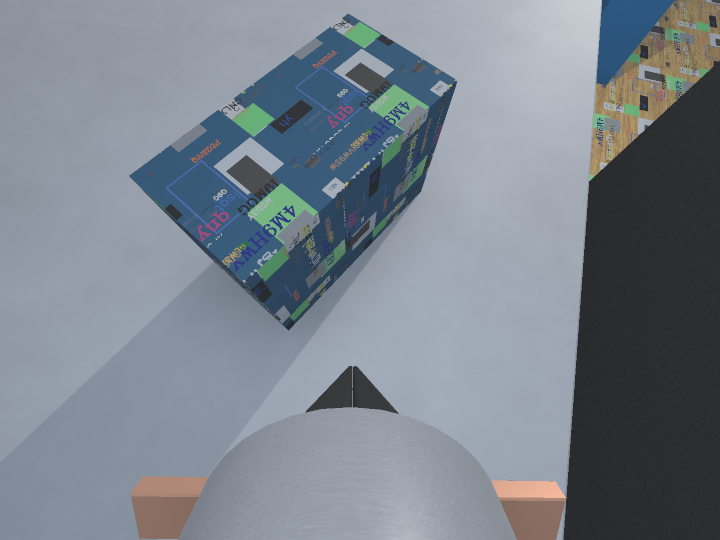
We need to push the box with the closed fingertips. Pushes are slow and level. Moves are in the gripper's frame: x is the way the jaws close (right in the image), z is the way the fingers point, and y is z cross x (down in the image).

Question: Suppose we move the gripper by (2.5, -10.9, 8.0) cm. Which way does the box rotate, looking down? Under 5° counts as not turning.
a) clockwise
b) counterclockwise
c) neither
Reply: b

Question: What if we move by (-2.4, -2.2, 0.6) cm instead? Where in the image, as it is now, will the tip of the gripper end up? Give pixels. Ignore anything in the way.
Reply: (300, 320)

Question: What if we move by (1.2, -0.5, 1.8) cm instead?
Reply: (376, 342)
